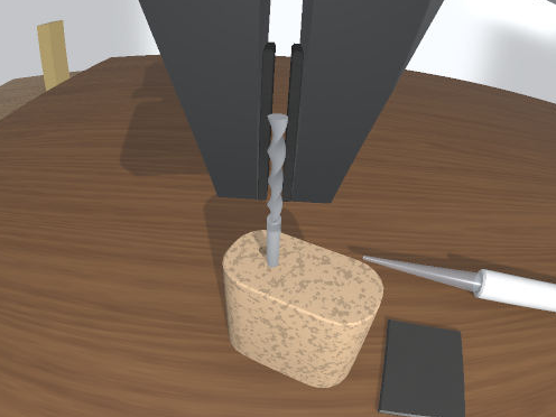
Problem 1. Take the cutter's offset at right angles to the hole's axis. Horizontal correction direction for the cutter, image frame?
left

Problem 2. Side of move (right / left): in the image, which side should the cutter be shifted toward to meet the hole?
Left

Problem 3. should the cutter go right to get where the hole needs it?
no

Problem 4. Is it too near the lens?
Yes

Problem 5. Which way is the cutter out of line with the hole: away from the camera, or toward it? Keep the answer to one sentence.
It is out of line toward the camera.

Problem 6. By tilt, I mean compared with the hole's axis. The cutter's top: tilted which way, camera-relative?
Toward the camera.

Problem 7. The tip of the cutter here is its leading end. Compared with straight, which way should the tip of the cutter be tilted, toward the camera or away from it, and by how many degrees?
Toward the camera, 20°

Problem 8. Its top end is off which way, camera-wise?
Toward the camera.
